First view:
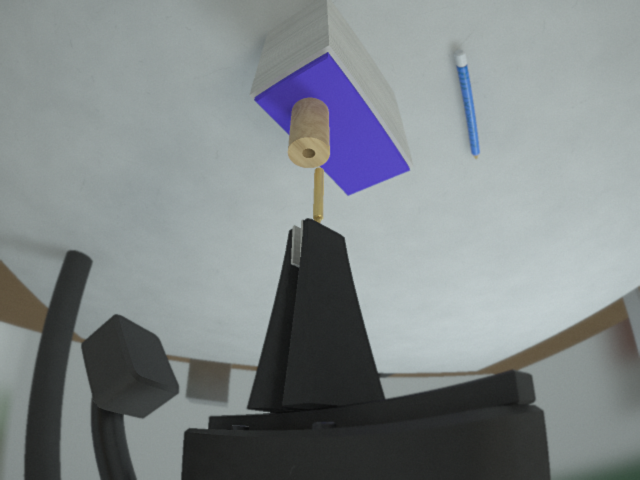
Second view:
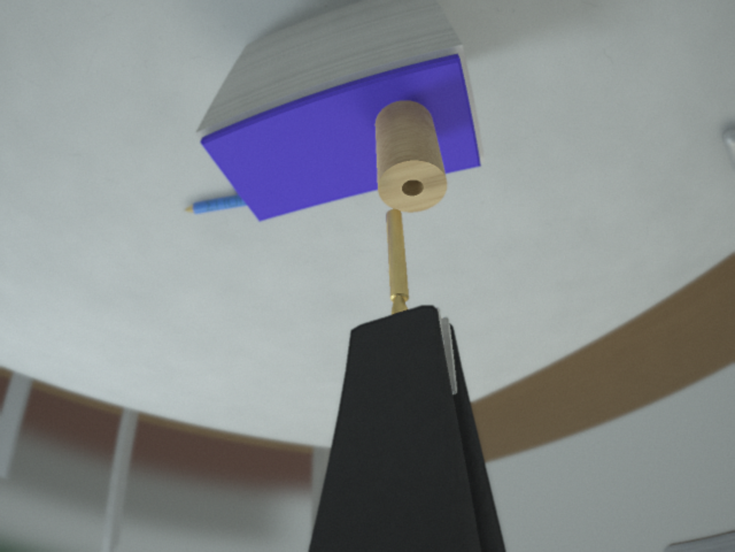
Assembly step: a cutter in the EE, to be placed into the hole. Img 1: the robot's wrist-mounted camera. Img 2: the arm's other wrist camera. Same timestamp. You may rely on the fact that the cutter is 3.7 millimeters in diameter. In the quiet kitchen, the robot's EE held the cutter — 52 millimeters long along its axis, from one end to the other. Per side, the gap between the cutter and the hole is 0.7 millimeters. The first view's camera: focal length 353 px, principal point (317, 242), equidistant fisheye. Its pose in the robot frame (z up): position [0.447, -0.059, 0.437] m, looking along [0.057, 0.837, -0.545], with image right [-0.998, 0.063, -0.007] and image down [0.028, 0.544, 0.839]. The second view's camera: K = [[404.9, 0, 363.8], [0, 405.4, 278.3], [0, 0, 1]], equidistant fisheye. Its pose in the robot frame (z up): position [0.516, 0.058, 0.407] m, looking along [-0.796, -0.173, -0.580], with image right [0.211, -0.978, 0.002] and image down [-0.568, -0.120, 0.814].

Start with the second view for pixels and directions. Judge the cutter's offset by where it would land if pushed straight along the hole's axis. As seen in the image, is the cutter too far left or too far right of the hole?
Too far left
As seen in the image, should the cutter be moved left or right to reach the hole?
Right
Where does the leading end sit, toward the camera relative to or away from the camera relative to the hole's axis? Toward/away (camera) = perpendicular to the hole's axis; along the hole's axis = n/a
away
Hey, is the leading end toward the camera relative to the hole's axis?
no
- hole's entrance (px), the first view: (308, 153)
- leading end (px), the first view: (319, 170)
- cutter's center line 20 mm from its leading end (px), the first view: (318, 211)
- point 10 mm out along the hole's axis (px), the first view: (308, 171)
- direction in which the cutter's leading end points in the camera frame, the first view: [0.02, -0.84, 0.54]
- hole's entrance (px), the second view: (412, 188)
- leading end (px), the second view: (393, 213)
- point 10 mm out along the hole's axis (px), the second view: (416, 218)
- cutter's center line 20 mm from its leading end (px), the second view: (398, 285)
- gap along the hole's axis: 5.6 mm
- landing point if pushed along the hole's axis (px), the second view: (392, 196)
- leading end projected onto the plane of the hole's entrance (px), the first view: (319, 160)
